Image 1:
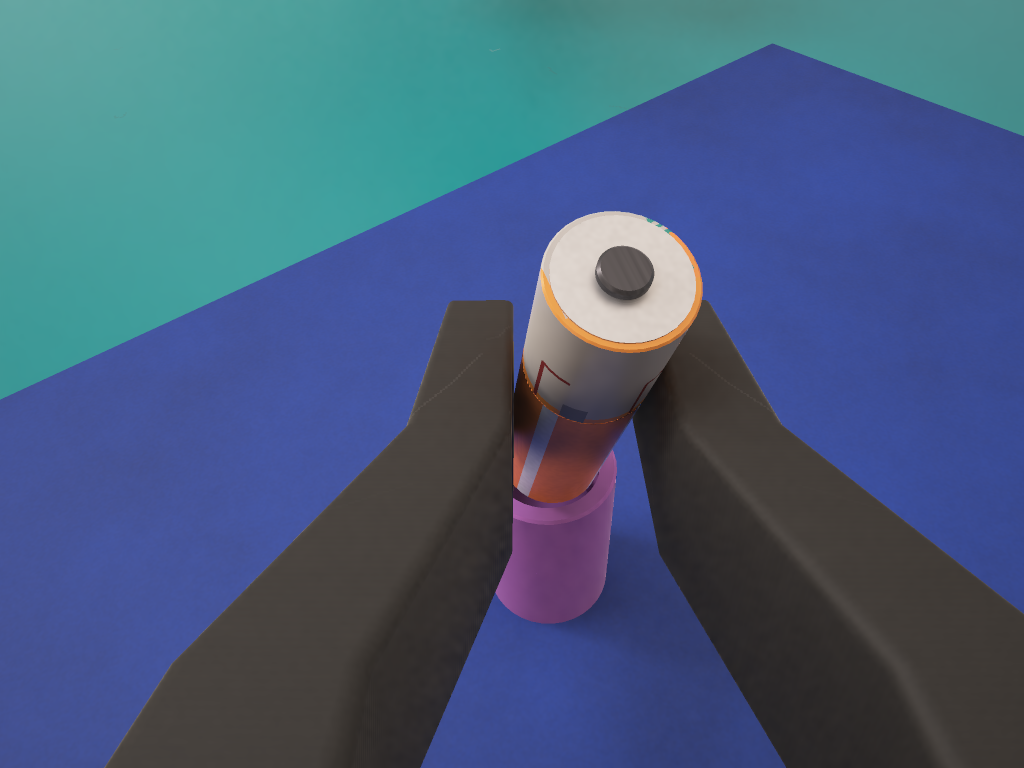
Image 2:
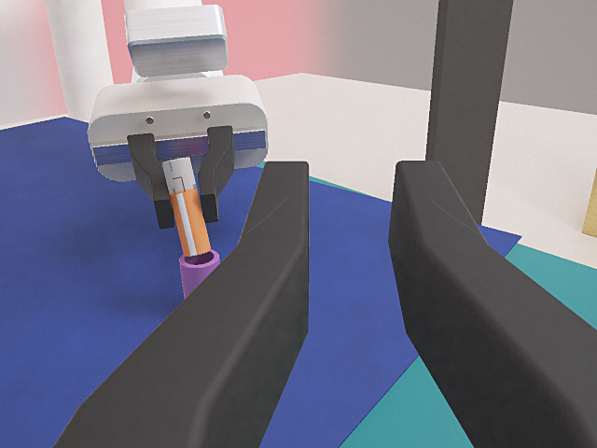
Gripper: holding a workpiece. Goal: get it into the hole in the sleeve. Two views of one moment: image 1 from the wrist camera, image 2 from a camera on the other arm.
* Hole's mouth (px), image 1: (547, 463)
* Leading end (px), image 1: (550, 456)
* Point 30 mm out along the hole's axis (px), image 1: (545, 313)
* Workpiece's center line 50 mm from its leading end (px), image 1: (623, 276)
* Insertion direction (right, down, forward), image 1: [0.04, 0.68, 0.73]
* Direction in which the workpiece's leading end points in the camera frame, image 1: [-0.08, 0.40, 0.91]
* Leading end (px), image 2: (197, 253)
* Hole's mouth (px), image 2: (199, 257)
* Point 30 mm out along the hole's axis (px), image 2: (193, 205)
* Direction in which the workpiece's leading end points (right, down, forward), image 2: [0.20, 0.97, 0.12]
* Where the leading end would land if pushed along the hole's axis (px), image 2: (198, 257)
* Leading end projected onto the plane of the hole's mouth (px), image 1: (550, 466)
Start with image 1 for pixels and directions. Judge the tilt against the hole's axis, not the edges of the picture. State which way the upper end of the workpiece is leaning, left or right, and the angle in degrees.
Right, 7 degrees
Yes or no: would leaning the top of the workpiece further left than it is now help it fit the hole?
yes
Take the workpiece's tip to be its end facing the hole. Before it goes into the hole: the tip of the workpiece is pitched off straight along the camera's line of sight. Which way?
Away from the lens
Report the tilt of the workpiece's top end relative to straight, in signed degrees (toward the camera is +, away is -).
+19°
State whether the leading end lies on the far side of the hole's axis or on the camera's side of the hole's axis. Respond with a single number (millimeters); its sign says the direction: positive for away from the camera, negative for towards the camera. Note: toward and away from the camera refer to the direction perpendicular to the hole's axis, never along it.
-0.5
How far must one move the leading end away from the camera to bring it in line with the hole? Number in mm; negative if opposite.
0.5
